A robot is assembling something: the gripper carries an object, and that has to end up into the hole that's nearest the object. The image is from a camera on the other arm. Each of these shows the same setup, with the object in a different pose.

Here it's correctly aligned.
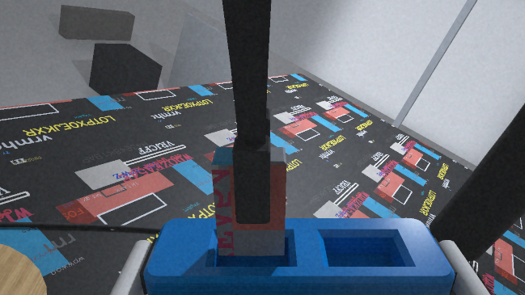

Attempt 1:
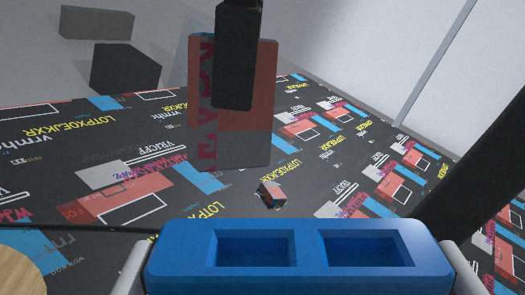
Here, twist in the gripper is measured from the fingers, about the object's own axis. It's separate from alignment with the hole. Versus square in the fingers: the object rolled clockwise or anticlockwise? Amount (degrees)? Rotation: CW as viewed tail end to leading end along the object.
anticlockwise, 27°

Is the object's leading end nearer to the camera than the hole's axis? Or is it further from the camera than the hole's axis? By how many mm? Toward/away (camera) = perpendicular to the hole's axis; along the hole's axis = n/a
nearer, 3 mm

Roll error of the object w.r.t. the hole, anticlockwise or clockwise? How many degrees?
anticlockwise, 27°

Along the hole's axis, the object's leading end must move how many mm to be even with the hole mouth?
33 mm
